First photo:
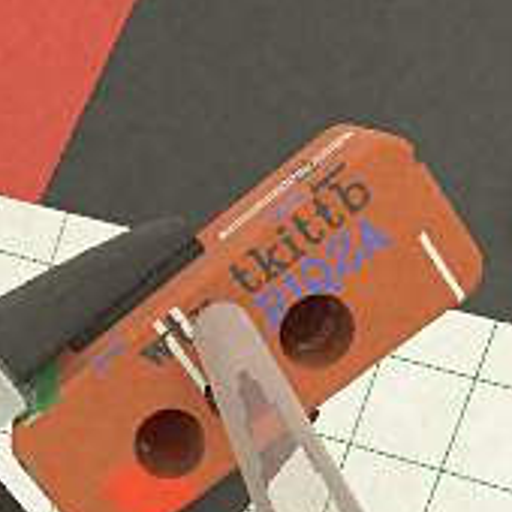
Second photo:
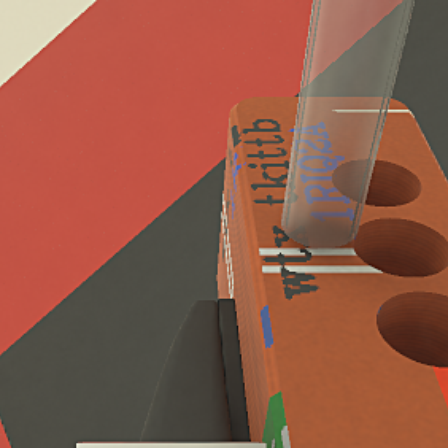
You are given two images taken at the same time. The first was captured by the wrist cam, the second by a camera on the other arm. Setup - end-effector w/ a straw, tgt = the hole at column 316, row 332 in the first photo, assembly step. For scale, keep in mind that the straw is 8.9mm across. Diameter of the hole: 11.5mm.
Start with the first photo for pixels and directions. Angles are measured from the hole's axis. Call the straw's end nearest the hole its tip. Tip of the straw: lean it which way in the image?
Left
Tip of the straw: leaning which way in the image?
Right
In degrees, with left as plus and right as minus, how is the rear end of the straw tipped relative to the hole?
+1.7°
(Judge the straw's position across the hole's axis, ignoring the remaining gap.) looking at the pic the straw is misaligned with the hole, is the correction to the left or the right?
to the right
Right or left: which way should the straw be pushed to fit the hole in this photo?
It should be pushed to the right.
